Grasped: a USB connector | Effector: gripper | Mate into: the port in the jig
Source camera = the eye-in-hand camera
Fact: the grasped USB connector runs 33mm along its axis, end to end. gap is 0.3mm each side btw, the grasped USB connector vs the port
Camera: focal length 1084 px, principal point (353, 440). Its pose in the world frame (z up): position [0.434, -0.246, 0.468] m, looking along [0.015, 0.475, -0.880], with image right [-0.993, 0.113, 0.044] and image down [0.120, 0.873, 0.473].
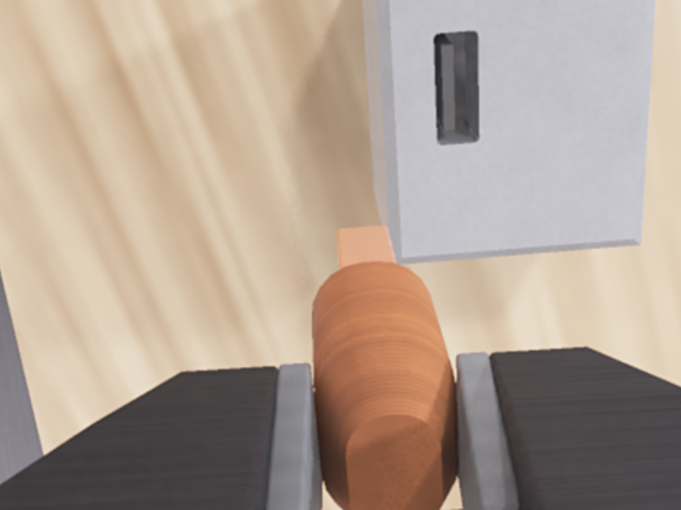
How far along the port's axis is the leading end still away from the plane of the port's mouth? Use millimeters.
Hard to tell when looking along the axis: probably 28 to 42 mm. A side view would help.
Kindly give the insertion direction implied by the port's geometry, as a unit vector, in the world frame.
[0.00, 0.00, -1.00]
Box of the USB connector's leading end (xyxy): [335, 224, 394, 354]
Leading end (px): (366, 291)
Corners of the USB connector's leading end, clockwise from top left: (335, 228), (387, 224), (394, 350), (345, 354)
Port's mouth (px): (457, 89)
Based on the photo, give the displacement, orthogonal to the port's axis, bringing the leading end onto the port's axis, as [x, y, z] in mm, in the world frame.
[-13.6, -9.2, 0.0]
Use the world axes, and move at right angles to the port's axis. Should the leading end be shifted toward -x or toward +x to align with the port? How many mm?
13.6 mm -x
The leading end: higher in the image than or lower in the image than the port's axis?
Lower
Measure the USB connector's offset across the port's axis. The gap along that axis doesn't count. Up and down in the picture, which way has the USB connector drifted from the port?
Down
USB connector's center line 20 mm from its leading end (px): (380, 386)
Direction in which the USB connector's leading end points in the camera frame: [-0.04, -0.47, 0.88]
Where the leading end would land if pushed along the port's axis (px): (349, 182)
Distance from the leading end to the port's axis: 16.5 mm
